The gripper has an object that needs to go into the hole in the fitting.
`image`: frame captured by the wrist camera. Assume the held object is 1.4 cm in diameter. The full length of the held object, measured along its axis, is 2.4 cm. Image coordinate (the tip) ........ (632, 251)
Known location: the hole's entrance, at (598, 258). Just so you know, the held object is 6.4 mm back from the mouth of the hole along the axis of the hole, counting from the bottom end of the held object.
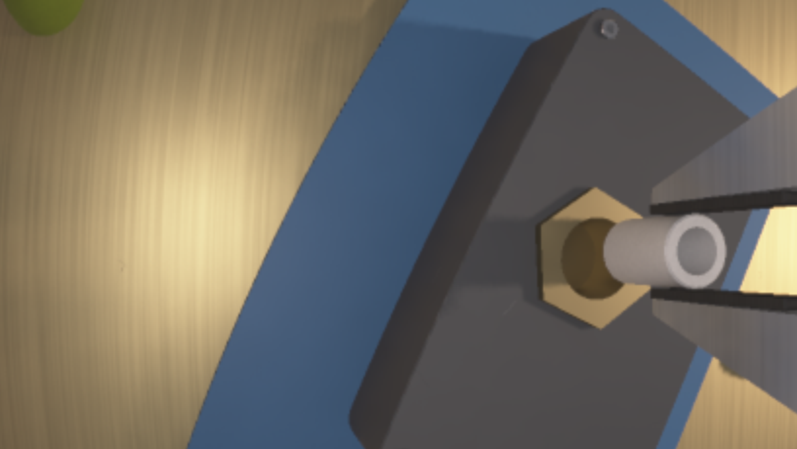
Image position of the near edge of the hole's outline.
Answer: (561, 256)

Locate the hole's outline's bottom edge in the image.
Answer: (595, 300)

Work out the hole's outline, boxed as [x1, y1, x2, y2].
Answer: [561, 217, 632, 300]

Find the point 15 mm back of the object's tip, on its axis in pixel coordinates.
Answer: (670, 251)

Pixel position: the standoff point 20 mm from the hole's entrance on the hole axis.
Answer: (648, 262)

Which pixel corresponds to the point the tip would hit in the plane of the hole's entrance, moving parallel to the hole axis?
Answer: (616, 250)

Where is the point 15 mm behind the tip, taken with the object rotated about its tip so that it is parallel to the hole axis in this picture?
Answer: (673, 253)

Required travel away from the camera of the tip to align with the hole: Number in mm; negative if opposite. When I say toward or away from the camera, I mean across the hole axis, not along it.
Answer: -5

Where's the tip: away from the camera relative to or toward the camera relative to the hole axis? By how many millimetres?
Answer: 5 mm away

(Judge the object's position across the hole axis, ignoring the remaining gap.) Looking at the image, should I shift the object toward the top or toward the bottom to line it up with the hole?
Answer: Shift it toward the bottom of the image.

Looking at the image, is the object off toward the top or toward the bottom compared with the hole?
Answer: It's off toward the top of the image.

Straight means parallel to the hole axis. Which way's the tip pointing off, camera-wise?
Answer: Away from the camera.

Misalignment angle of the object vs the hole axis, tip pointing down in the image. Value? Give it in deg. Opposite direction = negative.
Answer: 2

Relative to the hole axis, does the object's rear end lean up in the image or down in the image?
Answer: up
